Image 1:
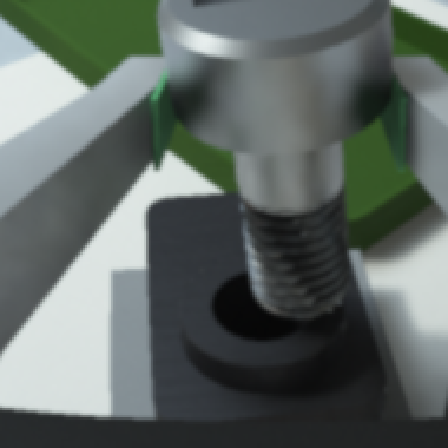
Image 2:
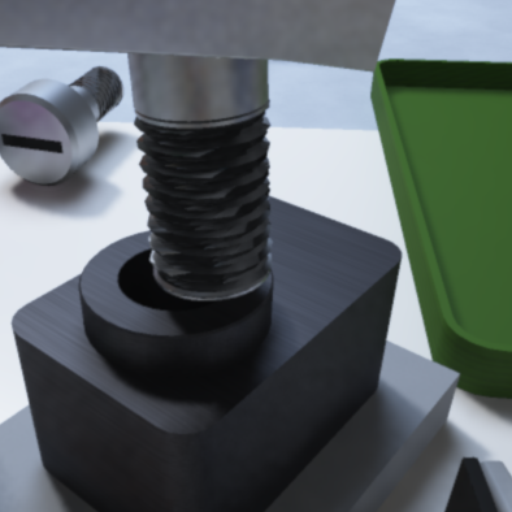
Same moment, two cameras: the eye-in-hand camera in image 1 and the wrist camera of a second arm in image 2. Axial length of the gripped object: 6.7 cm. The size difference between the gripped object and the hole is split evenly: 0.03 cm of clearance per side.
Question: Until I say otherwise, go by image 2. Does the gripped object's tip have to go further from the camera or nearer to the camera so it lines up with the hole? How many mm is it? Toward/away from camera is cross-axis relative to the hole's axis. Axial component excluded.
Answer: further, 5.1 mm
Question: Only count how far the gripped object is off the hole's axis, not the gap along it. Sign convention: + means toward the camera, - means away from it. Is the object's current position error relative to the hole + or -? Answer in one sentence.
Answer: The error is +.
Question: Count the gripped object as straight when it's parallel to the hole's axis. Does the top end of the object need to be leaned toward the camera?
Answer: Yes
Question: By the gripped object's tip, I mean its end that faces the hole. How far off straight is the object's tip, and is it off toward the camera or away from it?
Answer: 4°, toward the camera
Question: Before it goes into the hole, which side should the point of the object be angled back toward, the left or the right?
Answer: It should be angled back toward the left.
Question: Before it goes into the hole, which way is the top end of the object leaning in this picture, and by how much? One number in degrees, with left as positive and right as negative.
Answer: 3°
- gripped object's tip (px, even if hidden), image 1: (301, 285)
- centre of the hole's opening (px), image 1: (262, 304)
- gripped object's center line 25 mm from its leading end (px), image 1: (292, 191)
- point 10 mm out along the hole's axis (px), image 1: (261, 269)
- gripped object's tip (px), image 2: (212, 271)
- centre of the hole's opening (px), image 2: (176, 275)
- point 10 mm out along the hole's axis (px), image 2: (174, 225)
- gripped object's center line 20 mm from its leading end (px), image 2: (204, 156)
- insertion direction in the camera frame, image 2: [0.00, 0.81, 0.58]
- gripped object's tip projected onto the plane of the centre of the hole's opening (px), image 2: (212, 291)
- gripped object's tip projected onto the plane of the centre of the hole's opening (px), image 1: (301, 299)
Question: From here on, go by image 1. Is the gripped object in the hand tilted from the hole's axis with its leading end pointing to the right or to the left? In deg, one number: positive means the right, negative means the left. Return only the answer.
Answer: +5
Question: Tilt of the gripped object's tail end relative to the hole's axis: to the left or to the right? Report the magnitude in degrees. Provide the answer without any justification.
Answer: left, 5 degrees
